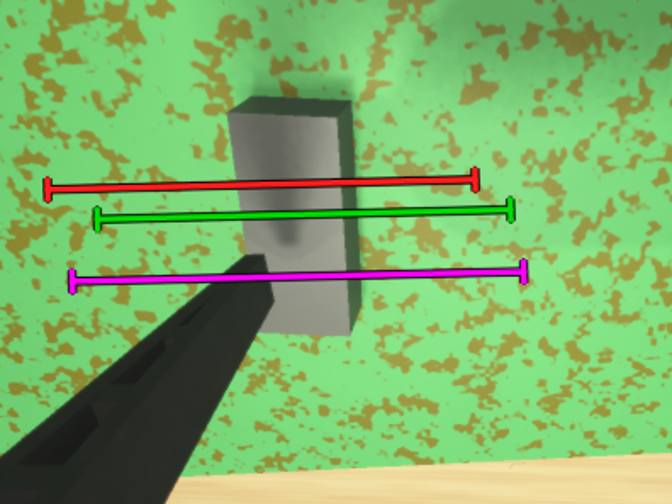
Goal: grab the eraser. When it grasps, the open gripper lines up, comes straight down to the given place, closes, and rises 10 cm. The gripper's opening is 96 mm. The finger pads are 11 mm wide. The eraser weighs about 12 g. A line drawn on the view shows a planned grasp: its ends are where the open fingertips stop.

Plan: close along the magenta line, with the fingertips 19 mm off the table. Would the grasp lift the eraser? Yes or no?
No
